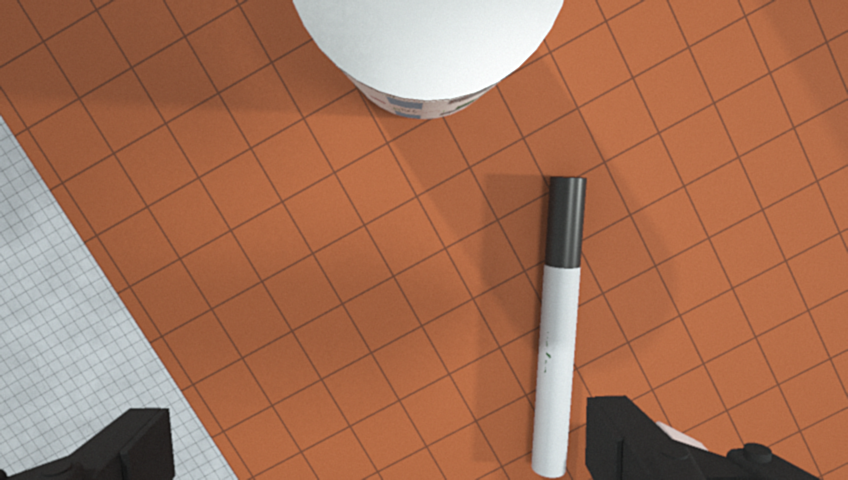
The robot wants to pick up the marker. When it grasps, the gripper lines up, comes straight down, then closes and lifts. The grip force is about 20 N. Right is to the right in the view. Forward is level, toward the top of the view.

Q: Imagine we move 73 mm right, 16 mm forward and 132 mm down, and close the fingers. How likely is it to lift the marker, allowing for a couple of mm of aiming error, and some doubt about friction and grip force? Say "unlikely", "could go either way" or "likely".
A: likely

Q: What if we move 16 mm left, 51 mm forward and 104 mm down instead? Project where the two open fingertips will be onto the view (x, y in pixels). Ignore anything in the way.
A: (232, 192) and (476, 186)

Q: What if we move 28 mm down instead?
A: (213, 392) and (557, 384)

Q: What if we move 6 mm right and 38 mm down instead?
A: (245, 377) and (568, 369)

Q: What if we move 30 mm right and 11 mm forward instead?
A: (299, 396) and (714, 385)

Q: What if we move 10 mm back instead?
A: (176, 479) and (583, 468)
